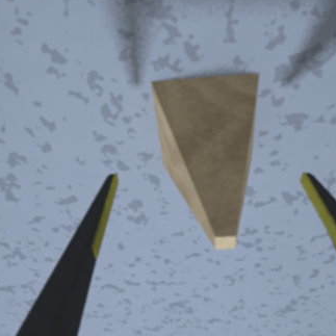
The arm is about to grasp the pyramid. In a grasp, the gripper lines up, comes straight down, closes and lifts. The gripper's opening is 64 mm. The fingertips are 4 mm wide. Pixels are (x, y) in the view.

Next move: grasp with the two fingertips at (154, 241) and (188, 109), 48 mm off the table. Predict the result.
The fingers miss it, and close on air.
